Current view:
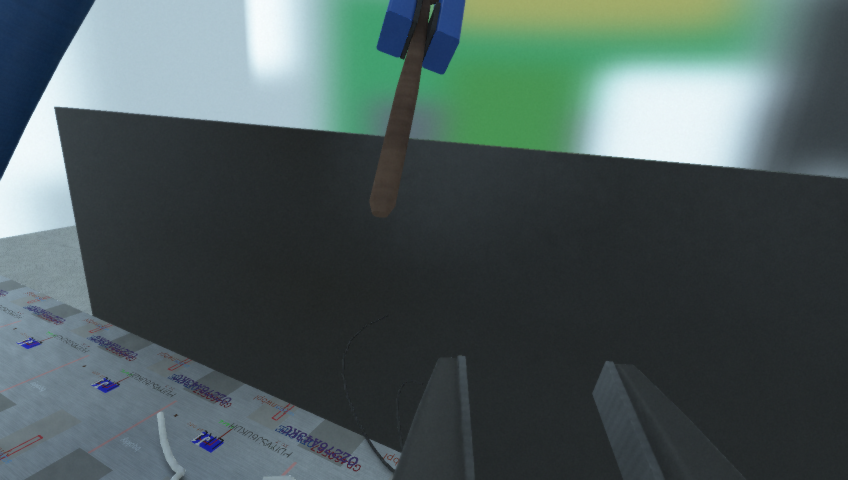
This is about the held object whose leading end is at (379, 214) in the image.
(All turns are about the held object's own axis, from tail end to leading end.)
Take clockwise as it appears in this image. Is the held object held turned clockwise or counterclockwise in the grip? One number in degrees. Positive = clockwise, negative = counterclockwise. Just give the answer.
-22

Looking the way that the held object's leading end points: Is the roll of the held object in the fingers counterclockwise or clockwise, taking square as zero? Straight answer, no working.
clockwise

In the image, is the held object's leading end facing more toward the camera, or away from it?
toward
